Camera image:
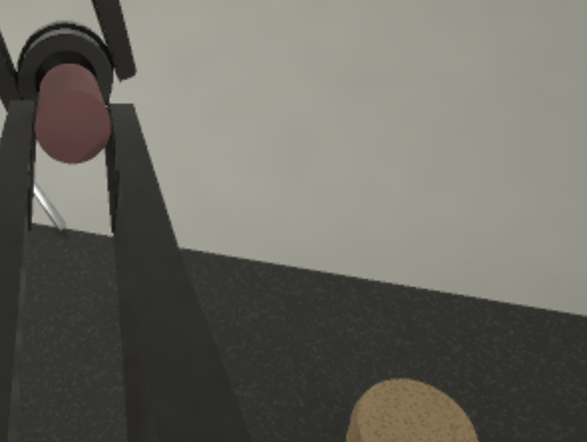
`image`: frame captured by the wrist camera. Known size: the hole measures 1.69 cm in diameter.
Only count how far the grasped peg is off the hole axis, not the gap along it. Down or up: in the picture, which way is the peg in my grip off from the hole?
down

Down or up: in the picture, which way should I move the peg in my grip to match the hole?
up
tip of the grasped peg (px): (69, 92)
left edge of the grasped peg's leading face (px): (39, 93)
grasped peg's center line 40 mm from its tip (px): (72, 125)
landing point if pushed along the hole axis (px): (68, 89)
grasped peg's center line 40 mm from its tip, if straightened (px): (72, 125)
